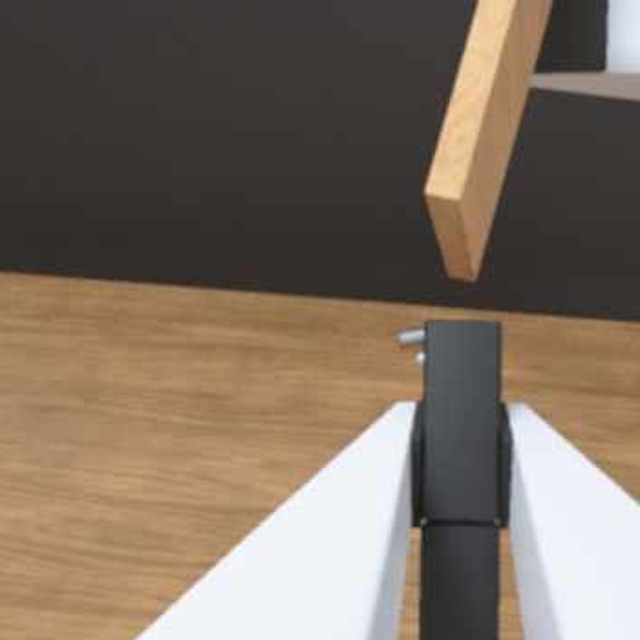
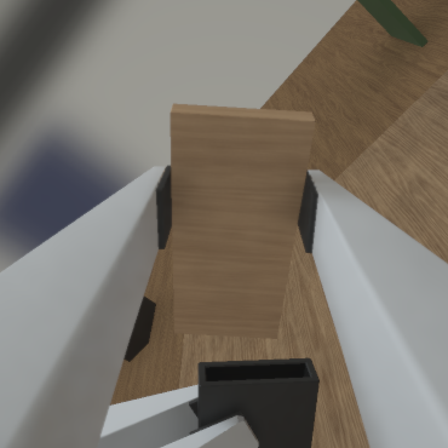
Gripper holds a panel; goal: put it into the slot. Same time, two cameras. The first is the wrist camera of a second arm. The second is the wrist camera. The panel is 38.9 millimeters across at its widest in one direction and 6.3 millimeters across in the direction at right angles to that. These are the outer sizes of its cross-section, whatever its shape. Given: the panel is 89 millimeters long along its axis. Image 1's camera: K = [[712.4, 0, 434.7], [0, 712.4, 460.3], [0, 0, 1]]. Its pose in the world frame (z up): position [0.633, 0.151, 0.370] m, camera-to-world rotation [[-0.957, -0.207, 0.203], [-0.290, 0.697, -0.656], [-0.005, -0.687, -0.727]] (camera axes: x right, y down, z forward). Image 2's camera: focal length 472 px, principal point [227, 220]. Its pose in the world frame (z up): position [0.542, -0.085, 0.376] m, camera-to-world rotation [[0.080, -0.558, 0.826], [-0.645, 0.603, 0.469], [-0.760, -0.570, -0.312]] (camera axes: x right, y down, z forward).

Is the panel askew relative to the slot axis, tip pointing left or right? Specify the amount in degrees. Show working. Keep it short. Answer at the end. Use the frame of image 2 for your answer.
Tip at [225, 329]
50 mm back along its center line: [234, 226]
If it were straight, that would be at [229, 208]
The difference has a component of 6.5 px right
At about 3.01 px/mm, that's 6.5 / 3.01 = 2.2 mm
Its rear end leans asin(2.2 / 50) = 3° that way, so its tip points left
Answer: 3 degrees left

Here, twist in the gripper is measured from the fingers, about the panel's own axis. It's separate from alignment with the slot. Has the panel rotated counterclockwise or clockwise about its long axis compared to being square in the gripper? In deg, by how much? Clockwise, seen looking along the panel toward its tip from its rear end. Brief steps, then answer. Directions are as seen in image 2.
Across its tip, its midline runs from [175, 327] to [276, 332]
Square in the fingers, that would run from [175, 327] to [276, 332]
So it's rolled about 0°
Answer: 0 degrees

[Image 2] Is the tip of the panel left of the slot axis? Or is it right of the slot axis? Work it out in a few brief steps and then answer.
Tip at [225, 329], slot at [257, 371]
Gap along the axis ≈ 18.5 mm
Pushed straight in, it lands at [224, 368]
Its miss has a component of 32.9 px left
Scale that way ≈ 2.52 px/mm
Offset = 32.9 / 2.52 = 13.1 mm
Answer: left

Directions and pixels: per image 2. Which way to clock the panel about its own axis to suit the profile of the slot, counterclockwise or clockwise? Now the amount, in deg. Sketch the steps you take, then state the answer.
Across its tip, its midline runs from [175, 327] to [276, 332]
Matched to the slot, that would run from [174, 331] to [275, 328]
So it's rolled about 6° clockwise
Answer: 6 degrees counterclockwise

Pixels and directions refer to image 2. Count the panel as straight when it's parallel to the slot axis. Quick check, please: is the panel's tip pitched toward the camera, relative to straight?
No

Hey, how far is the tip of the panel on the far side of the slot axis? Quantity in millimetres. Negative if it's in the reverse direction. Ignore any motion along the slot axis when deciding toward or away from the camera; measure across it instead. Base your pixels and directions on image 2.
0.2

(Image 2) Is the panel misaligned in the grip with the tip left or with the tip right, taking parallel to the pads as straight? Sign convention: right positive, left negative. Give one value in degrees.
-2
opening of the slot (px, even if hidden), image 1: [461, 349]
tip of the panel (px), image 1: [453, 243]
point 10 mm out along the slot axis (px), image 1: [462, 304]
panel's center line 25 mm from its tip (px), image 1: [485, 128]
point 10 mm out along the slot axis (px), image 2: [258, 350]
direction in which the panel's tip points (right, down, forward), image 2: [-0.05, 0.80, 0.59]
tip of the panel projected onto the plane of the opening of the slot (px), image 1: [451, 334]

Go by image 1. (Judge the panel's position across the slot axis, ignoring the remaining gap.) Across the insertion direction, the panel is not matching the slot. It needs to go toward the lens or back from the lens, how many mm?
Back from the lens, 12.9 mm.

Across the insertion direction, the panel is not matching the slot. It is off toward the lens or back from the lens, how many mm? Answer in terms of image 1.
Toward the lens, 12.9 mm.

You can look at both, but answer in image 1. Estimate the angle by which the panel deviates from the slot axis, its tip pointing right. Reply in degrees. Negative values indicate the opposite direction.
-14

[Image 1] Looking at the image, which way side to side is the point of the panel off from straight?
Left
